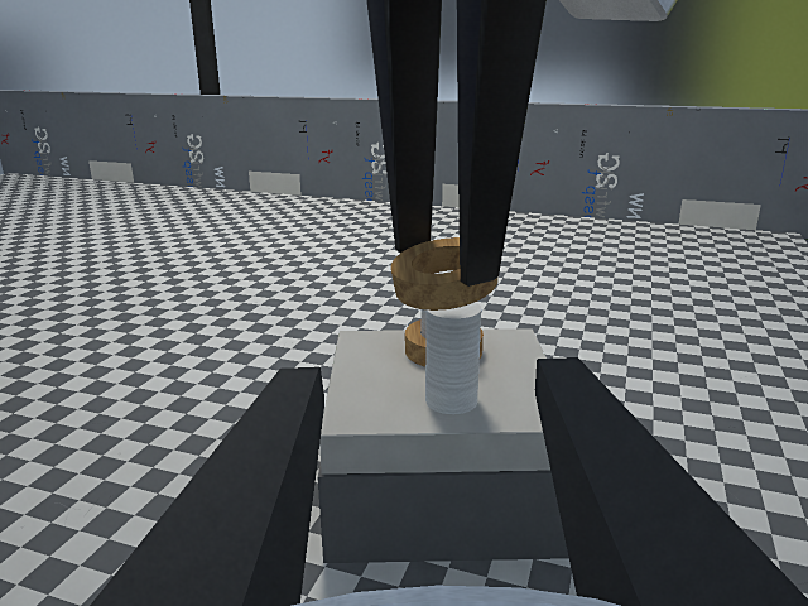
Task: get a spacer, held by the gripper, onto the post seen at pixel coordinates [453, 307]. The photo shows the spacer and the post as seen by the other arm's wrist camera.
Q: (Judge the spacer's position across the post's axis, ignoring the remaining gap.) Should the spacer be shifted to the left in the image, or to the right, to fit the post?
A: It should be shifted to the right.
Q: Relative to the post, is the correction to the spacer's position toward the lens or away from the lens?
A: Away from the lens
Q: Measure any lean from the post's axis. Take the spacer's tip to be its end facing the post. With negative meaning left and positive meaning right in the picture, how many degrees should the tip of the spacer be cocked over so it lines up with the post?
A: -9°
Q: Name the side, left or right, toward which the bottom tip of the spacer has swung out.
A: right
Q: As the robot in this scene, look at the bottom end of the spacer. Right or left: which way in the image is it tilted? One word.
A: right
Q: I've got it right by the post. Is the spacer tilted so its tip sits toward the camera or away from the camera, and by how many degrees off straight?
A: Tip away from the camera, 7°
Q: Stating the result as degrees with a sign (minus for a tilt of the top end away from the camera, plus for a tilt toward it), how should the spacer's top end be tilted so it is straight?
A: -7°
